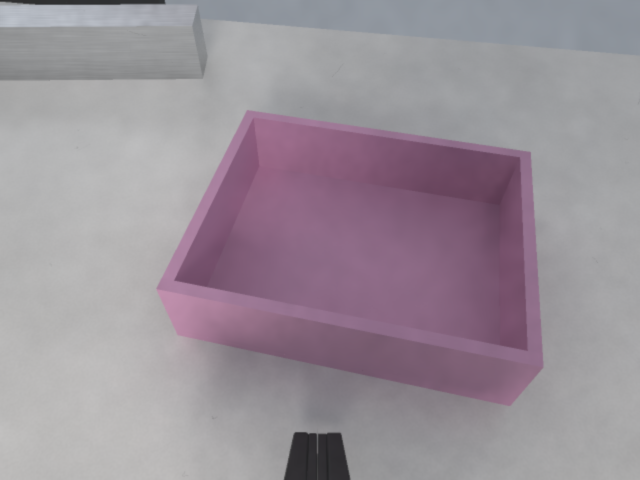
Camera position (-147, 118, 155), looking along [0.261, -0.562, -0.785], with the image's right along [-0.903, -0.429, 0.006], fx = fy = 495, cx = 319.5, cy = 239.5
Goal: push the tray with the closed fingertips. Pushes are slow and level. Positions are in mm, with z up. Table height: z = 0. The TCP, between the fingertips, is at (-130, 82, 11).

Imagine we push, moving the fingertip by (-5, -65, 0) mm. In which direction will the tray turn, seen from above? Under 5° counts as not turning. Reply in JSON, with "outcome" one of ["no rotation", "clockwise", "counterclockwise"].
{"outcome": "counterclockwise"}

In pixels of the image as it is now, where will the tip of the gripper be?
(409, 278)

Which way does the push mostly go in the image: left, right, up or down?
up

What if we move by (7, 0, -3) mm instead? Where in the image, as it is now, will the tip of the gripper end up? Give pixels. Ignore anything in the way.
(295, 440)

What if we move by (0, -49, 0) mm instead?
(380, 309)
